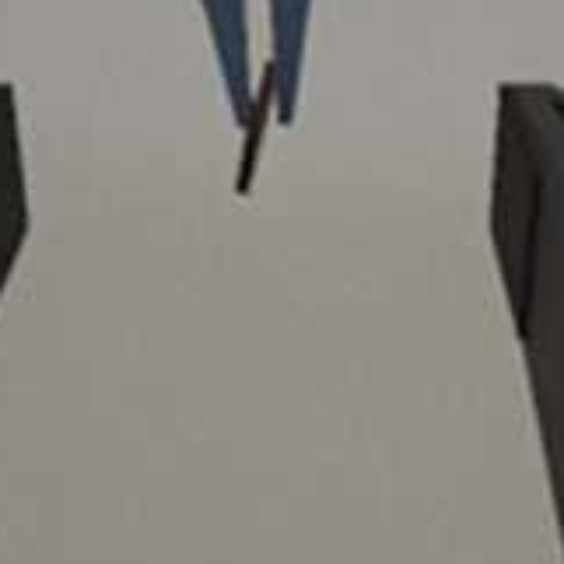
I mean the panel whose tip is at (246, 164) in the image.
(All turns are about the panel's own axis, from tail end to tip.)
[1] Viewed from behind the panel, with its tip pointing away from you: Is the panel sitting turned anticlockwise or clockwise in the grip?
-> Anticlockwise
